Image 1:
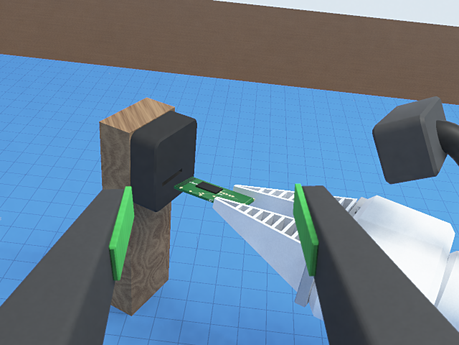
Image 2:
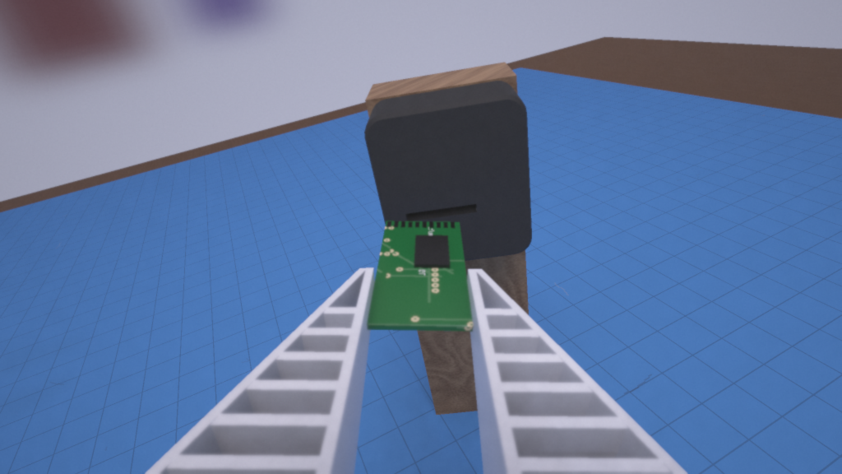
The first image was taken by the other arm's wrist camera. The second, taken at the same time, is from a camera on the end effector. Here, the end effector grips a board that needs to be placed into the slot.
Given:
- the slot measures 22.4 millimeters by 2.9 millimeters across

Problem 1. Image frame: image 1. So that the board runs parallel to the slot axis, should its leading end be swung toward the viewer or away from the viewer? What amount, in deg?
toward, 1 deg

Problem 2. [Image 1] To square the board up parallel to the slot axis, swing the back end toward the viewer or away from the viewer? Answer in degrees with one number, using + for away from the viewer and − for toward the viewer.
+1

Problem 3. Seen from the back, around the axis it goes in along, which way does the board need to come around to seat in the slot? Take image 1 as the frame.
Counterclockwise

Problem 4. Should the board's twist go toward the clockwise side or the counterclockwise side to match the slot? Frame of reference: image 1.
counterclockwise

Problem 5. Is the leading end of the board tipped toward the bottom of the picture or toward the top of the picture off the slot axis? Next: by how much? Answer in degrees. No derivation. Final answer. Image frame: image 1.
down, 2 deg

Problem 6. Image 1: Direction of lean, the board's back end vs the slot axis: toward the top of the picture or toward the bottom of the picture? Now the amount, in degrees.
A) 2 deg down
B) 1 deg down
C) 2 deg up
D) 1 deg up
C

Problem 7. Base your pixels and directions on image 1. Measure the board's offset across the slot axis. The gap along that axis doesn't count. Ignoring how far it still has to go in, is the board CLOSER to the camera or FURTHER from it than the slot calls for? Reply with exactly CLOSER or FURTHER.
CLOSER

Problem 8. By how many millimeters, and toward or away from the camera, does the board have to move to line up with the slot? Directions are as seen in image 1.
6 mm away from the camera.
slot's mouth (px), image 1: (172, 177)
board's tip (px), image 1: (183, 182)
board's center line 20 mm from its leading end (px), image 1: (210, 192)
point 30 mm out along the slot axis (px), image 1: (211, 193)
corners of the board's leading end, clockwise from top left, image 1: (173, 186), (192, 176), (192, 178), (173, 188)
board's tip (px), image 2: (422, 223)
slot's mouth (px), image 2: (441, 213)
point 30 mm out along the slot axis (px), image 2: (444, 267)
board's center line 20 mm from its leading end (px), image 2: (421, 260)
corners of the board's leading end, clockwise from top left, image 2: (386, 220), (459, 221), (459, 226), (386, 225)
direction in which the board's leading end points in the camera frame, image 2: [0.01, -0.48, 0.88]
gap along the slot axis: 12 mm
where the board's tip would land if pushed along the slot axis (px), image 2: (422, 205)
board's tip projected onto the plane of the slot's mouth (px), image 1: (167, 176)

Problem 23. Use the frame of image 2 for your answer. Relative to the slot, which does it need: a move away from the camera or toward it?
away

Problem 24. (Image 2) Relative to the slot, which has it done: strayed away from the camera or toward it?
toward
